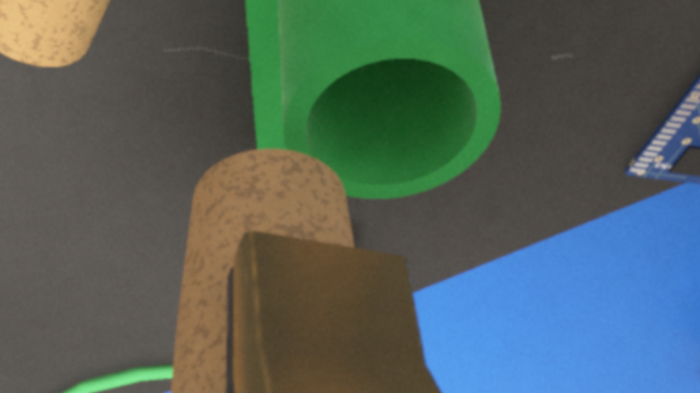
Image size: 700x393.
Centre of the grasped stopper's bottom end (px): [269, 203]
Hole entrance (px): [390, 127]
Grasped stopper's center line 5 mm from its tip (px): [269, 229]
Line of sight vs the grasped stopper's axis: 49.0 deg
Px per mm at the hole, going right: 6.5
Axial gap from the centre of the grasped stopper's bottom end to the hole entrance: 11.7 mm
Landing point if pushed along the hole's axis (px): [267, 147]
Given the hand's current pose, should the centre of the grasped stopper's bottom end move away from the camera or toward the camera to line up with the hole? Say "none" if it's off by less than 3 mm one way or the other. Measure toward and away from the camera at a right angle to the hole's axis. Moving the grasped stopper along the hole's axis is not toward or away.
none
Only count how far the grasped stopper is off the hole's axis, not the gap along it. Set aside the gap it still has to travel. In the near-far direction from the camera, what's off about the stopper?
It's too far from the camera.
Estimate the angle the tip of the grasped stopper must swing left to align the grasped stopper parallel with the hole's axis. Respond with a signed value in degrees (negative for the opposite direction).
0.3
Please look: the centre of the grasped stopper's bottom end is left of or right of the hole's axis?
Left
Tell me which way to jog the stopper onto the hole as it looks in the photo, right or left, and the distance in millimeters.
Right, 19.4 millimeters
